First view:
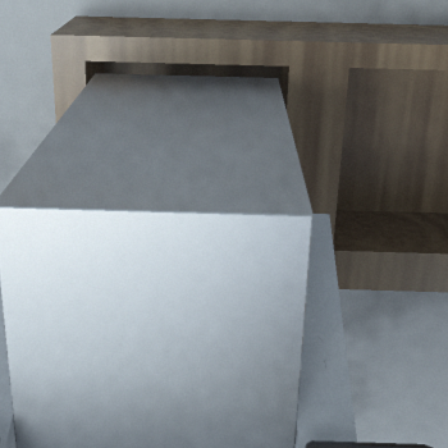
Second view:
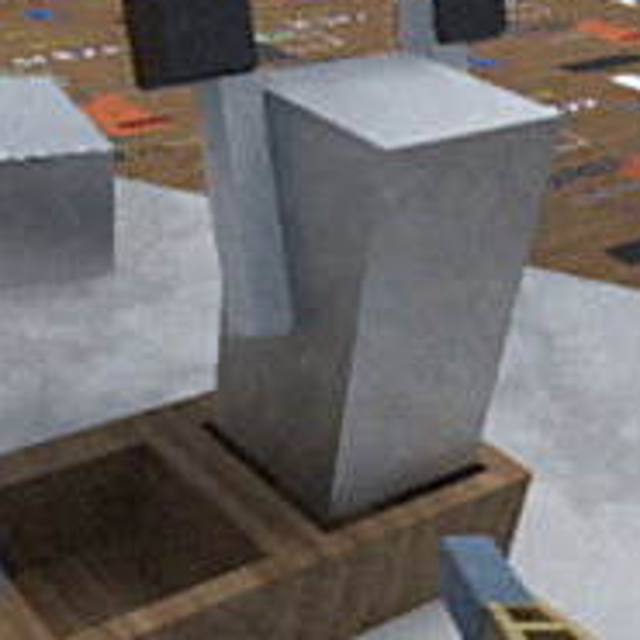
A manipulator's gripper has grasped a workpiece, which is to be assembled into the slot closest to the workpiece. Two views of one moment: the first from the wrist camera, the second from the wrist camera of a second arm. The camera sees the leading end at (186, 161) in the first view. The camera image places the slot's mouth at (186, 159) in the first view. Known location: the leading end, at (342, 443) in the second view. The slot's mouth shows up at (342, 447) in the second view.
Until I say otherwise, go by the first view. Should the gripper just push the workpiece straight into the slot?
Yes. It's lined up and straight, so slide it straight in.
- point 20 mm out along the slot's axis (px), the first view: (181, 189)
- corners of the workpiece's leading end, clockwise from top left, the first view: (95, 73), (277, 77), (269, 241), (102, 236)
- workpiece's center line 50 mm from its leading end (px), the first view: (169, 253)
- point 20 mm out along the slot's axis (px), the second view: (353, 373)
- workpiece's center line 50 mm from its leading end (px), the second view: (374, 241)
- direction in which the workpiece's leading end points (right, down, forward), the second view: [-0.06, 0.76, 0.65]
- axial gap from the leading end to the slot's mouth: 1 mm
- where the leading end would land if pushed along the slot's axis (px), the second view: (341, 447)
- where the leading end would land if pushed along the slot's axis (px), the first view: (186, 159)

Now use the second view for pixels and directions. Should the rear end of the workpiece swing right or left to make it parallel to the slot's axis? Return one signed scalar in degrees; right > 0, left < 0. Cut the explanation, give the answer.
0
